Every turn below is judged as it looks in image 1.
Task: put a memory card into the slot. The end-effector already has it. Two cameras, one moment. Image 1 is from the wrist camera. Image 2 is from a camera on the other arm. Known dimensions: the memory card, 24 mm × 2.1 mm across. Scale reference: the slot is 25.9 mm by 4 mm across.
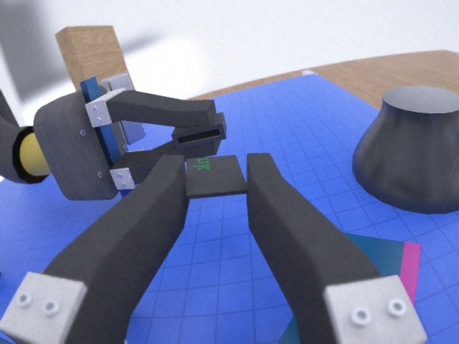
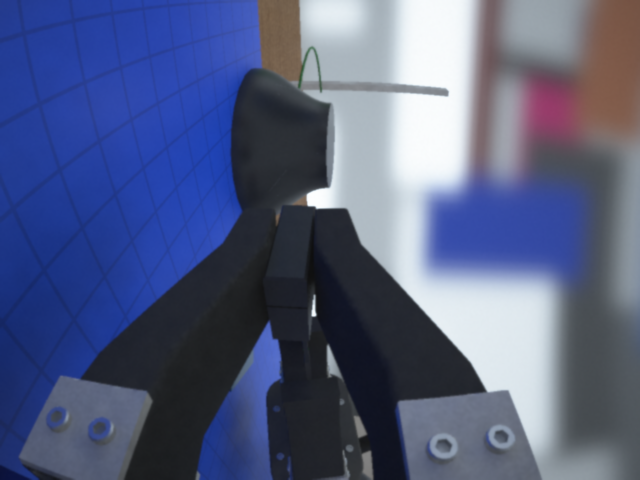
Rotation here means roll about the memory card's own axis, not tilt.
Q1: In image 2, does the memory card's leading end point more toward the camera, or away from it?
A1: toward
